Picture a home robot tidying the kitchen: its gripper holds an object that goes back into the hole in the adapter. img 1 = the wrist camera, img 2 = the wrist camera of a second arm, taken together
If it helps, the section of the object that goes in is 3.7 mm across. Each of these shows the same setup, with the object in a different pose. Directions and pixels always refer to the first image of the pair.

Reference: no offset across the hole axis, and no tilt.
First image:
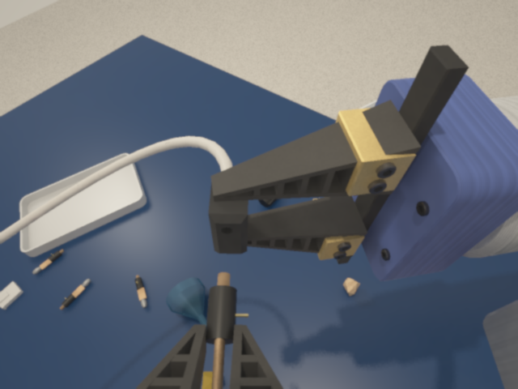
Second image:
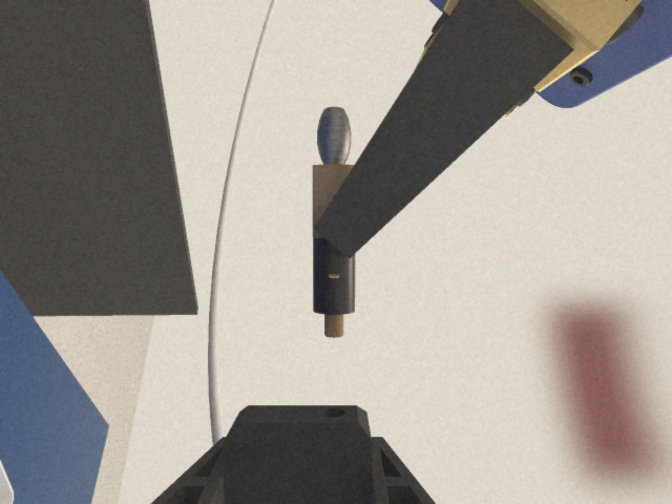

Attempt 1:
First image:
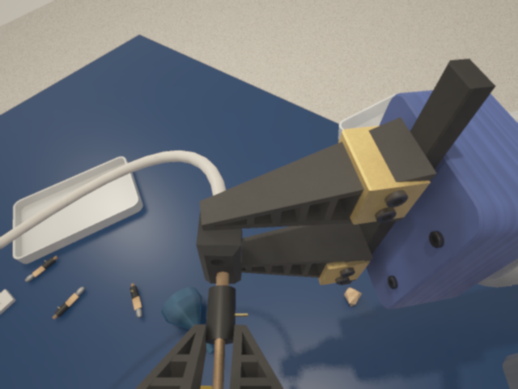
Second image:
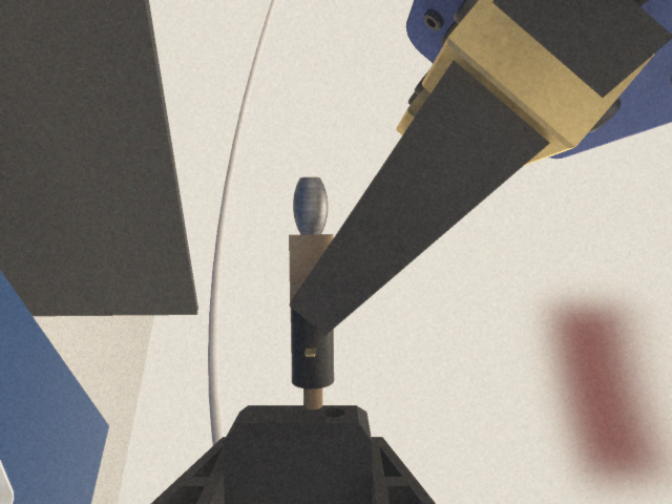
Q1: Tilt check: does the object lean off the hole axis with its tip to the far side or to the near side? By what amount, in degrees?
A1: 0°
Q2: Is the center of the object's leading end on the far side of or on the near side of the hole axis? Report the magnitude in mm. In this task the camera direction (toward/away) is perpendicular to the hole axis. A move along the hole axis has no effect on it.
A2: far side, 3.9 mm
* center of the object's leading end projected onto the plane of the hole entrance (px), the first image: (223, 267)
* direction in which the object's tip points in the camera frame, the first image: [-0.02, -0.82, 0.57]
